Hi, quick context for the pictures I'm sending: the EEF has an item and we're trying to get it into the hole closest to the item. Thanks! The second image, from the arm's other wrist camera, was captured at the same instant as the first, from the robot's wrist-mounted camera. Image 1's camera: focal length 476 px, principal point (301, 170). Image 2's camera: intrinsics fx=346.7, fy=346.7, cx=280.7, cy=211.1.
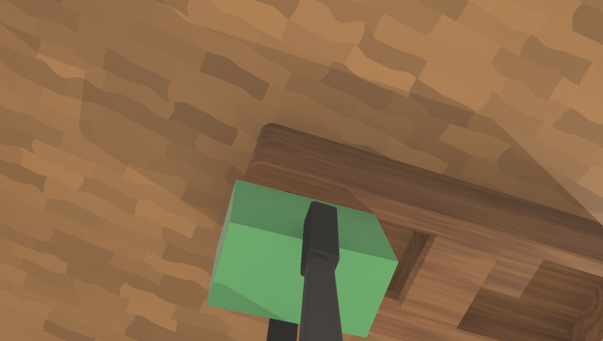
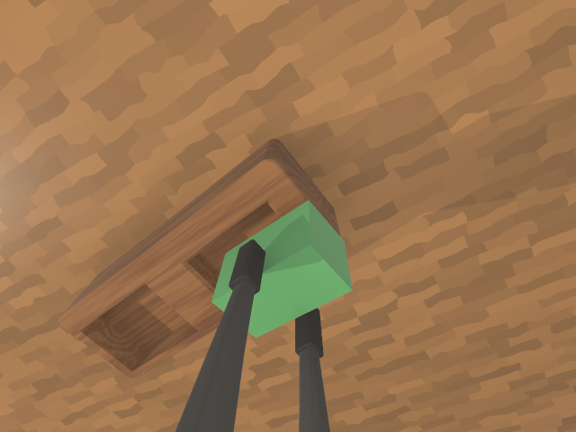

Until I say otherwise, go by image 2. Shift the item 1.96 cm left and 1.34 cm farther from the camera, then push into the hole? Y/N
No. Swing the item's back end 8° closer to the camera, pivoting on its leading end. Then make that move, and slide it straight in.
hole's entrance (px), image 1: (345, 252)
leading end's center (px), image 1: (295, 232)
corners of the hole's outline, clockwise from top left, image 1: (287, 195), (430, 237), (397, 303), (264, 266)
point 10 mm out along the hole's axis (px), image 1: (346, 266)
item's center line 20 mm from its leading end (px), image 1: (299, 258)
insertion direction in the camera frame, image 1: [0.04, -0.42, 0.91]
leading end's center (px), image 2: (283, 247)
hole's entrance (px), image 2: (245, 258)
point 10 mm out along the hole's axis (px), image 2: (243, 268)
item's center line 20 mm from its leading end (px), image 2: (281, 272)
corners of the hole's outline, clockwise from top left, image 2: (186, 263), (267, 205), (308, 252), (227, 303)
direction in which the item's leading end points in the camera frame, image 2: [0.05, -0.54, 0.84]
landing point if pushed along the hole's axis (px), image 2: (283, 243)
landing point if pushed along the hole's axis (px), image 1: (296, 226)
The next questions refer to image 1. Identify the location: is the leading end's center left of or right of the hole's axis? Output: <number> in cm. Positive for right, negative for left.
-2.04
